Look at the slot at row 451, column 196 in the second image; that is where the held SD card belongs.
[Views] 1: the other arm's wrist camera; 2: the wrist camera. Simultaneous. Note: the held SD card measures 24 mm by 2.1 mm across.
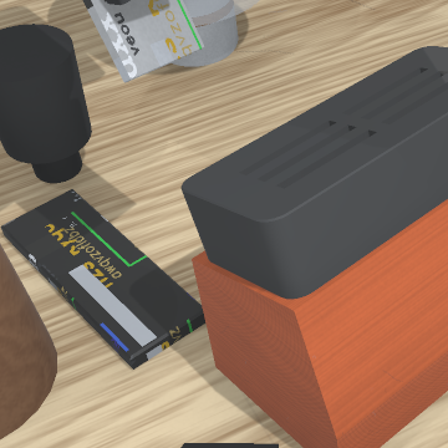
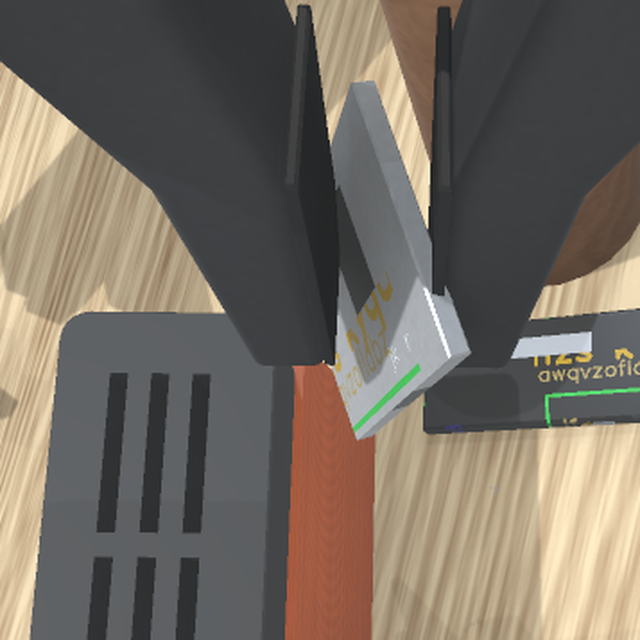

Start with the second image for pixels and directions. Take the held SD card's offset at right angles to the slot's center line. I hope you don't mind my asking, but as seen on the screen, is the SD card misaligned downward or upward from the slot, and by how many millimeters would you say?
Upward, 9 mm
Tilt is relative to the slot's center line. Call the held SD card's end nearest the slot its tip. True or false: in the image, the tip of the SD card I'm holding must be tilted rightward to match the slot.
True
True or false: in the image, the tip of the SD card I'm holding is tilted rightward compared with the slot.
False
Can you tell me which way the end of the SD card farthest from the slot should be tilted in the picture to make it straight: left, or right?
Left
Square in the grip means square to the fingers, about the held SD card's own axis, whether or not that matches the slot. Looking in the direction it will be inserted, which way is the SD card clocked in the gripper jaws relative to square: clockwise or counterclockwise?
Counterclockwise
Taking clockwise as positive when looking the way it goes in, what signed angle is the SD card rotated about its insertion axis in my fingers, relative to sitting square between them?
-21°
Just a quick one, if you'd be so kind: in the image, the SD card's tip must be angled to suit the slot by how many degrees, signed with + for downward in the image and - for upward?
+2°
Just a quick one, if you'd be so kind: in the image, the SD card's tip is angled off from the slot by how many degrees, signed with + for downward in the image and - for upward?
-2°
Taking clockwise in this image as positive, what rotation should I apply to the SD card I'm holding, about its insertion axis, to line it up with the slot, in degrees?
+21°
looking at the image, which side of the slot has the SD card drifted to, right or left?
right
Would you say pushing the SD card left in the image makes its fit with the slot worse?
No
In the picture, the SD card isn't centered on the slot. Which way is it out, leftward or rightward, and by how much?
Rightward, 22 mm
